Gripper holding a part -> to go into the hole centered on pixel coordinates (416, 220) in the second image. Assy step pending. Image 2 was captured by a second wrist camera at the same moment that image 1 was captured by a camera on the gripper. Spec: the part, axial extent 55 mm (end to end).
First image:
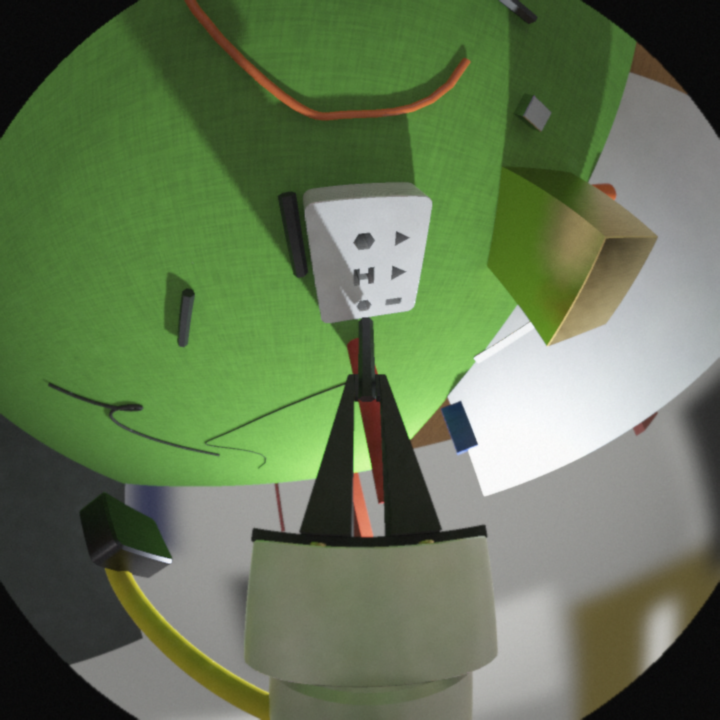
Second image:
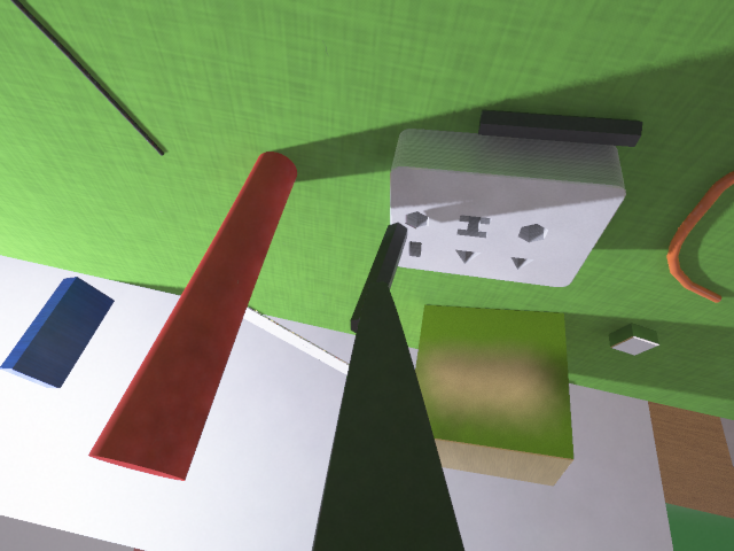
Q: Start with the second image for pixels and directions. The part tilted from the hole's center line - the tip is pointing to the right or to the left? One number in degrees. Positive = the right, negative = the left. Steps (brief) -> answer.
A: Tip at (397, 231)
20 mm back along its center line: (386, 261)
If it were straight, that would be at (389, 269)
The difference has a component of 4.3 px to the left
At about 2.52 px/mm, that's 4.3 / 2.52 = 1.7 mm
Its back end leans asin(1.7 / 20) = 5° that way, so its tip points to the right
So: +5
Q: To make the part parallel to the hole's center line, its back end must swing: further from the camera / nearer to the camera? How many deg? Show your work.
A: Tip at (397, 231)
20 mm back along its center line: (386, 261)
If it were straight, that would be at (389, 269)
The difference has a component of 5.9 px nearer to the camera
At about 1.44 px/mm, that's 5.9 / 1.44 = 4.1 mm
Its back end leans asin(4.1 / 20) = 12° that way, so its tip points further from the camera
So: Further, 12 deg
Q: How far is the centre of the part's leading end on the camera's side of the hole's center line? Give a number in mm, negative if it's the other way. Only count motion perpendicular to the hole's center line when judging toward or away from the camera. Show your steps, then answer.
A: The second image: tip at (397, 231), hole at (416, 220)
The first image: tip at (365, 321), hole at (363, 305)
Let g be the gap along the axis, d the offset away from the second image's camera, and s the offset to the right in the second image
s ≈ -7.2 mm
In the second image it looks 5.8 mm out along the axis: 0.75 g + 0.66 d + 0.02 s = 5.8
In the first image it looks -2.0 mm across the axis (right is positive): 0.94 d + 0.33 s = -2.0
Solving: g = 7.6 mm, d = 0.4 mm
So: -0.4
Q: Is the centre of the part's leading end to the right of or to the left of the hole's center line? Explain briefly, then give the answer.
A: Tip at (397, 231), hole at (416, 220)
Gap along the axis ≈ 7.6 mm
Pushed straight in, it lands at (400, 218)
Its miss has a component of 16.5 px to the left
Scale that way ≈ 2.3 px/mm
Offset = 16.5 / 2.3 = 7.2 mm
So: Left
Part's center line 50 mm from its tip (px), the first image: (366, 391)
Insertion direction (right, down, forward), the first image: [-0.21, -0.80, 0.56]
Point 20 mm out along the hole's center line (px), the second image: (410, 256)
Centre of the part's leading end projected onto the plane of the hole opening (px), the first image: (363, 313)
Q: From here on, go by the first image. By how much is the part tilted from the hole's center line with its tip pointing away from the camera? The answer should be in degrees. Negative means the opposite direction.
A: -1
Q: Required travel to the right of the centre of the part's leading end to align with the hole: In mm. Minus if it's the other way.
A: +2.0
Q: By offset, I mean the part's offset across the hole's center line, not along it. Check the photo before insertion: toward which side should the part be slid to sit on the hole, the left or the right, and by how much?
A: The right, 2.0 mm
